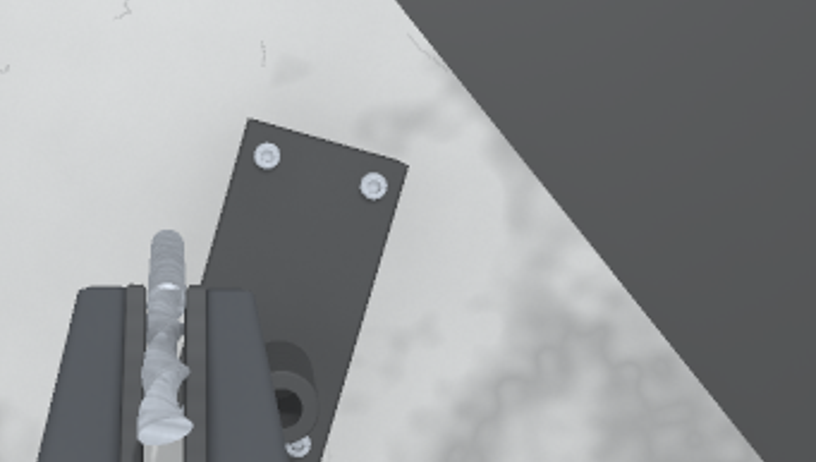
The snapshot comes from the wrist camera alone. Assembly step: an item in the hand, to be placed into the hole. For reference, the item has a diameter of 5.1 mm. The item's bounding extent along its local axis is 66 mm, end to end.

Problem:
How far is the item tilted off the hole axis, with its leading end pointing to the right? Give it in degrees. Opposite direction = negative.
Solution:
-5.1

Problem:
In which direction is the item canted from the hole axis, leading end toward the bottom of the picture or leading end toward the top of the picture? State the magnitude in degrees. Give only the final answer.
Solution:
Up, 5.6°

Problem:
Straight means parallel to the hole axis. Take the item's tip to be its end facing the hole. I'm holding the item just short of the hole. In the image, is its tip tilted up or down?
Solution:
Up

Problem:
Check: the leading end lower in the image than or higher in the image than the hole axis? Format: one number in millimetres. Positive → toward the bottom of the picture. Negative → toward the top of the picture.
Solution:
-30.2

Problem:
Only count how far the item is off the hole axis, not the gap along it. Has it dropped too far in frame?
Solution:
No
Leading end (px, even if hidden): (167, 244)
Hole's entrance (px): (282, 408)
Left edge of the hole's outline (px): (261, 407)
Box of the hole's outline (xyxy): [262, 388, 302, 428]
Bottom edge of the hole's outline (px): (282, 428)
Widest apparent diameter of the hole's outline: 41 px
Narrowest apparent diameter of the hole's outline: 39 px
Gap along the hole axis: 14.3 mm
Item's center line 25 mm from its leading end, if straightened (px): (149, 274)
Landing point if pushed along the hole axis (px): (175, 231)
